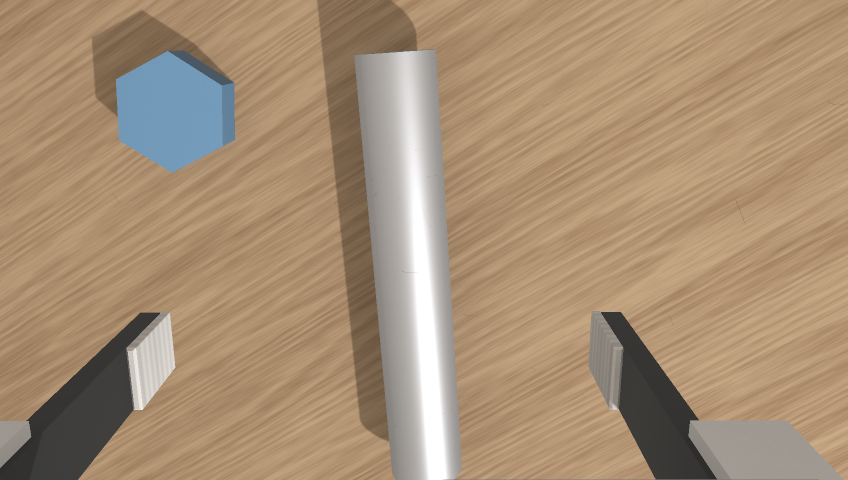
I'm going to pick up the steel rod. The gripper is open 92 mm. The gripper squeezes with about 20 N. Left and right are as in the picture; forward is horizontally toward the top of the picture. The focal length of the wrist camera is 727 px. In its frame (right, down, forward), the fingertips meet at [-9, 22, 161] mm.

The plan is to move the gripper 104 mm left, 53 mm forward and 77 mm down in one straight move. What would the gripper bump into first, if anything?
Nothing

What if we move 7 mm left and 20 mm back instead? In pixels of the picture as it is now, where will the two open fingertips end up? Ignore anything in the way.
[152, 422] and [554, 422]
